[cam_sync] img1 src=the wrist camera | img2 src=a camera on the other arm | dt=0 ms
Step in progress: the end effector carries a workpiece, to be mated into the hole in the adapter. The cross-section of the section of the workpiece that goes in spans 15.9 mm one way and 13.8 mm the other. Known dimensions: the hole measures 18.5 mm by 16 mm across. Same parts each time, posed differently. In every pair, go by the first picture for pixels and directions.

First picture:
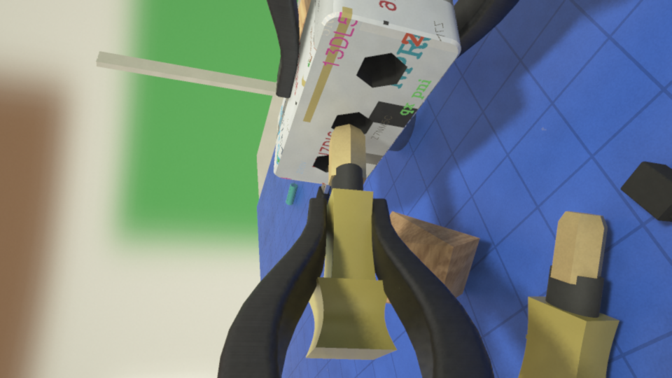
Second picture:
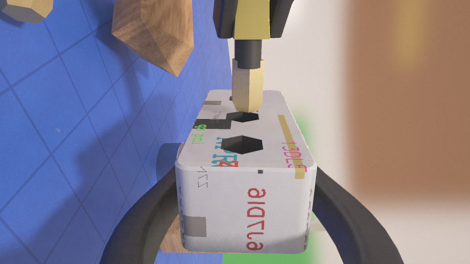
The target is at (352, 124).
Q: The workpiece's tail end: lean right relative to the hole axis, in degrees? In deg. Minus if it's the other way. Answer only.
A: -0.1
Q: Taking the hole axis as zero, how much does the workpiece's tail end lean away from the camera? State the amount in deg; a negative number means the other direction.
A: -0.1

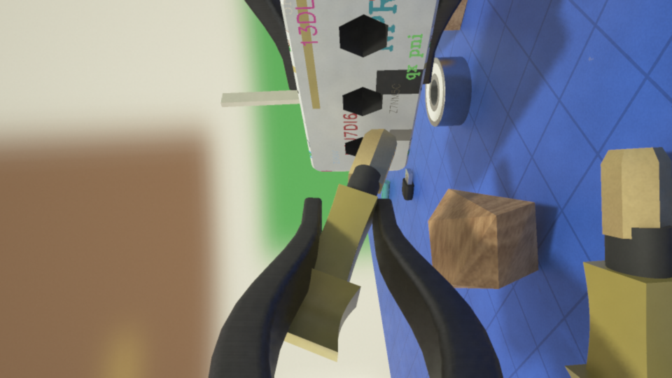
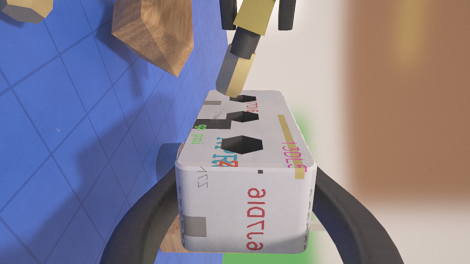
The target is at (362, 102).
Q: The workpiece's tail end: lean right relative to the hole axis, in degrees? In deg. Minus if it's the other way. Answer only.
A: -19.7
